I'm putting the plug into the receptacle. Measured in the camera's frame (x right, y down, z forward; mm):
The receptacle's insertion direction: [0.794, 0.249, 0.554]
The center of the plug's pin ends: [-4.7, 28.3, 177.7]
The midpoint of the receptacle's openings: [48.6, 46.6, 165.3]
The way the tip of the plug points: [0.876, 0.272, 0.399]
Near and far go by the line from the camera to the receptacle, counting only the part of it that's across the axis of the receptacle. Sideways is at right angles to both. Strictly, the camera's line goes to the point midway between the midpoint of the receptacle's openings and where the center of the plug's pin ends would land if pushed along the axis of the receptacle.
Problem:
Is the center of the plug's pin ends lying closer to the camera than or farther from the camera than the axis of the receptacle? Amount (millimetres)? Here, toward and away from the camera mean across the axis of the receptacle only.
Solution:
Farther, 40.1 mm

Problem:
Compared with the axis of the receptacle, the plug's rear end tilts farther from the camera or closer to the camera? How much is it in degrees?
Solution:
Farther, 10°

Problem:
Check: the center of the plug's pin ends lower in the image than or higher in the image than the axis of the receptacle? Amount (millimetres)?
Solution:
Higher, 11.0 mm

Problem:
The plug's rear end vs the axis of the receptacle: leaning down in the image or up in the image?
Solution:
Up
